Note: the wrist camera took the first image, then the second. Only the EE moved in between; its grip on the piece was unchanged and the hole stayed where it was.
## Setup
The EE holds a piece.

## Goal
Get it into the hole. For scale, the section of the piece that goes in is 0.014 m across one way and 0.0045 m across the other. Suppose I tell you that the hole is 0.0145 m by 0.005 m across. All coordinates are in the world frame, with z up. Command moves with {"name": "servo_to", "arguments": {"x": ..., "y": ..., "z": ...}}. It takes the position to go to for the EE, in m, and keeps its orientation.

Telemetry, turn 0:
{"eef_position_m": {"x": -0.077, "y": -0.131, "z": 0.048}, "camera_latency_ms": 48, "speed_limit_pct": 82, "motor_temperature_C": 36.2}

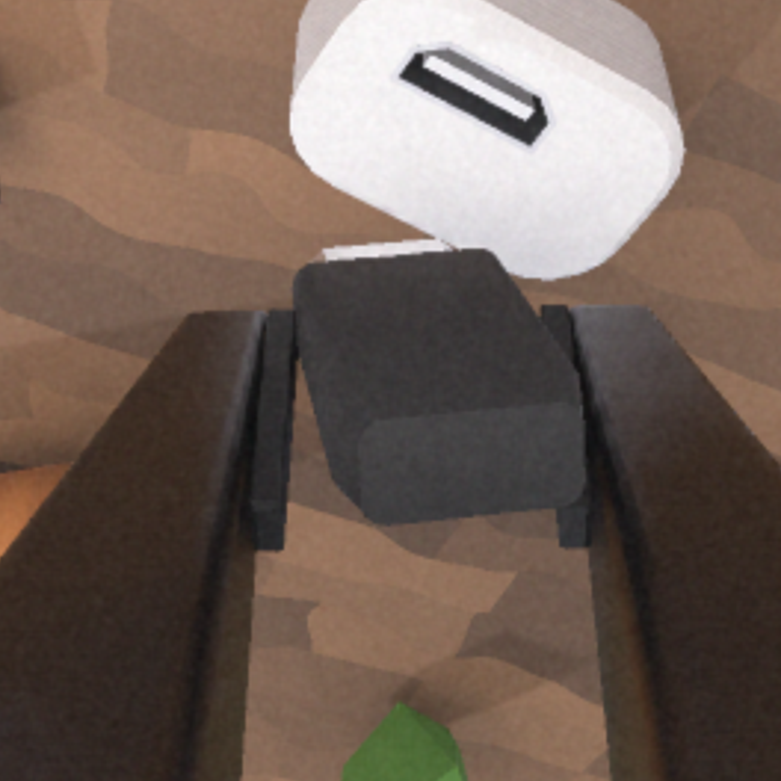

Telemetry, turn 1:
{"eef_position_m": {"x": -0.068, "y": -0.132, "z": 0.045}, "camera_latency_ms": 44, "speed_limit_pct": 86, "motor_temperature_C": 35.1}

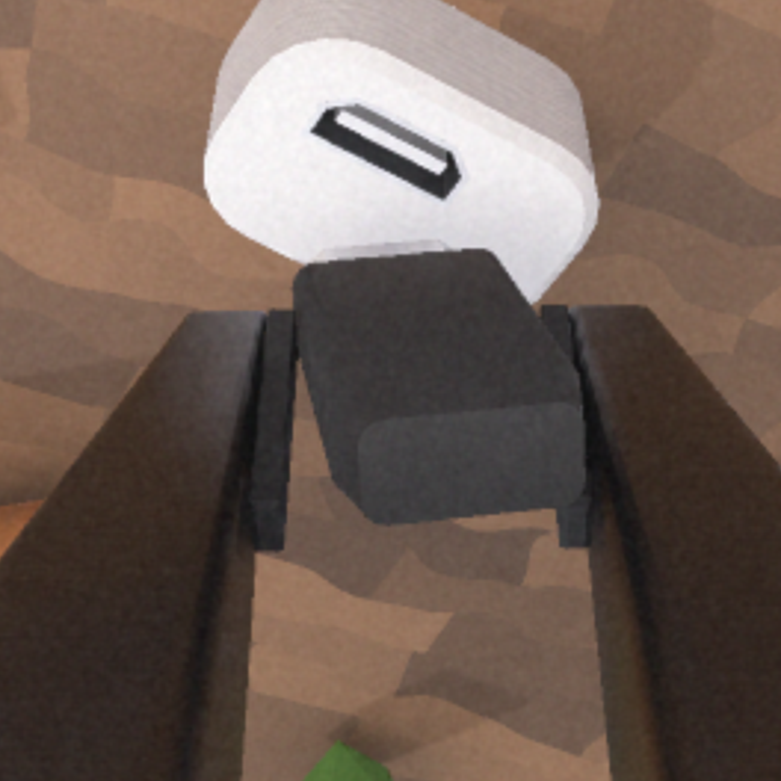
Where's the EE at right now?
{"x": -0.068, "y": -0.132, "z": 0.045}
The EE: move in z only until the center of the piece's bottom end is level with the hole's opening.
{"name": "servo_to", "arguments": {"x": -0.068, "y": -0.132, "z": 0.030}}
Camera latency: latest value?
44 ms
